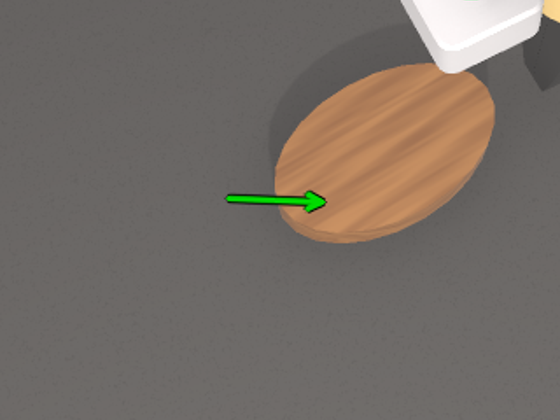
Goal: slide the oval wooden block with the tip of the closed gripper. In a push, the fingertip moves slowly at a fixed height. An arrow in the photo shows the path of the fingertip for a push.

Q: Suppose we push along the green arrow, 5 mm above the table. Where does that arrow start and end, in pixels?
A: From [229, 198] to [322, 202]

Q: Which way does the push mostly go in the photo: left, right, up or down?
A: right

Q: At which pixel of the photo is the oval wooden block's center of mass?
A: [385, 152]

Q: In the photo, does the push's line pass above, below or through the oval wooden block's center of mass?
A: Below it

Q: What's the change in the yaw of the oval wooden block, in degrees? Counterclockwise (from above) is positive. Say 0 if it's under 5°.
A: 15
